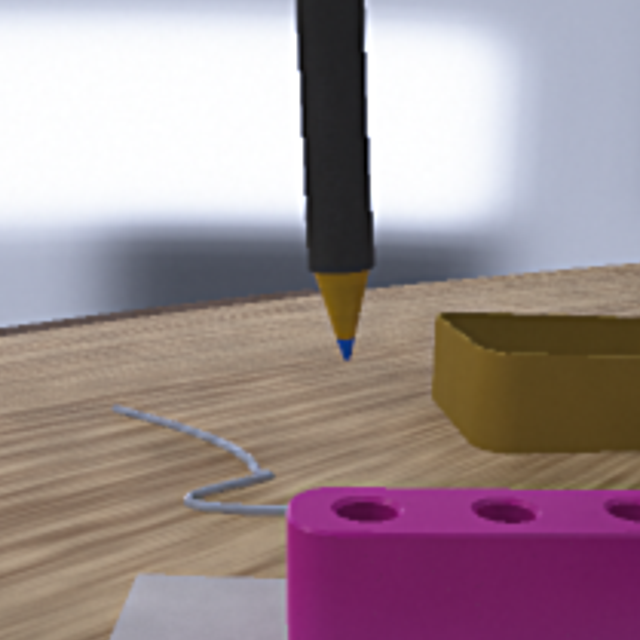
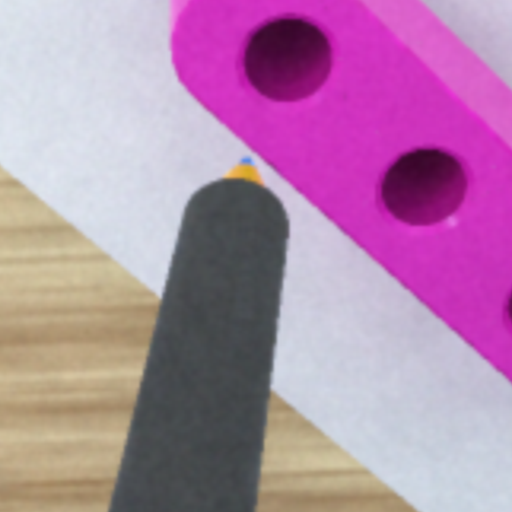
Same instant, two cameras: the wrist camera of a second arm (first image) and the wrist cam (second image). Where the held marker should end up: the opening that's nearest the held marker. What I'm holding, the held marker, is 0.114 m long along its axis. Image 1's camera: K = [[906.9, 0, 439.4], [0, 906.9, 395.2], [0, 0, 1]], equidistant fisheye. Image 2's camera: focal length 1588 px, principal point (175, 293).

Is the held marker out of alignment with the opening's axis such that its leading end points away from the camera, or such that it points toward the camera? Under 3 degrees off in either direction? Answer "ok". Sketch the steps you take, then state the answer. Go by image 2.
Leading end at (247, 161)
50 mm back along its center line: (214, 338)
If it were straight, that would be at (268, 341)
The difference has a component of 9.1 px toward the camera
At about 7.25 px/mm, that's 9.1 / 7.25 = 1.3 mm
Its rear end leans asin(1.3 / 50) = 1° that way, so its leading end points away from the camera
Answer: ok
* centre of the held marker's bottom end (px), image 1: (347, 359)
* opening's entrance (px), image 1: (367, 508)
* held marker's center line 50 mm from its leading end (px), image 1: (335, 132)
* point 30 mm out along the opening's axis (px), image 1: (371, 387)
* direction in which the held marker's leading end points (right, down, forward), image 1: [0.03, 0.94, 0.34]
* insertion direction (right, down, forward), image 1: [-0.06, 0.97, 0.24]
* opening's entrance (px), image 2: (288, 63)
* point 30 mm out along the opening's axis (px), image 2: (303, 138)
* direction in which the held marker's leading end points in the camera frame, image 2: [0.12, -0.49, 0.86]
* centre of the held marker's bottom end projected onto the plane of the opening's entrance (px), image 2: (236, 65)
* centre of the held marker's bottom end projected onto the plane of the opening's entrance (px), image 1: (342, 517)
